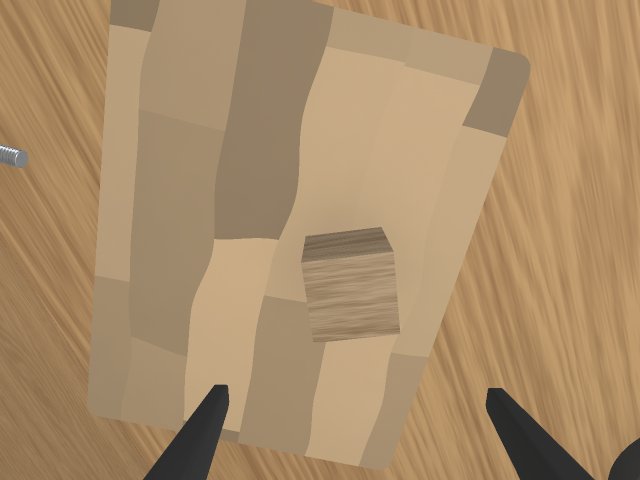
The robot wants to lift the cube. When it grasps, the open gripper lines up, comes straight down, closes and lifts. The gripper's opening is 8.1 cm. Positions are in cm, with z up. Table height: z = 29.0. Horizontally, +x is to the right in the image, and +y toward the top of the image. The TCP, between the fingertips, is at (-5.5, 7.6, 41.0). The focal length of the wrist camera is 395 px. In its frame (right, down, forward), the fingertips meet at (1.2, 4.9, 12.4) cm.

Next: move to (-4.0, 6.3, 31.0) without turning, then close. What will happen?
It's held firmly, and lifts cleanly.

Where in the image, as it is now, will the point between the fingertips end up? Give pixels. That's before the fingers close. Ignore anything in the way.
(370, 296)

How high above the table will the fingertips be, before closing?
2.0 cm
